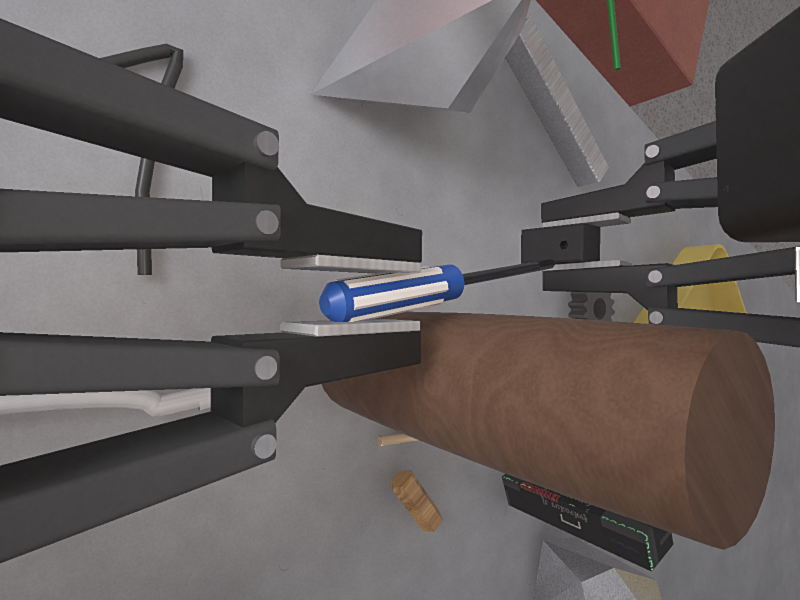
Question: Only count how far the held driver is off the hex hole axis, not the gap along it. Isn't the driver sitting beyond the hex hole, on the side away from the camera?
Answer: No
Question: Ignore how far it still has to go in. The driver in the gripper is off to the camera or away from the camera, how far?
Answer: To the camera, 8 mm.
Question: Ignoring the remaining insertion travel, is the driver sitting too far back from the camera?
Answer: No.
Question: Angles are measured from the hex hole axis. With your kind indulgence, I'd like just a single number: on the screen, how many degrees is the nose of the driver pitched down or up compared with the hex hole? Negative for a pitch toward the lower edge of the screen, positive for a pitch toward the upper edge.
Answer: +9°
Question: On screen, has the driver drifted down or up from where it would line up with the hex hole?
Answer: Down
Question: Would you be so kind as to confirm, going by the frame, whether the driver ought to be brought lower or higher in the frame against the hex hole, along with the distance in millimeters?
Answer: Higher, 8 mm
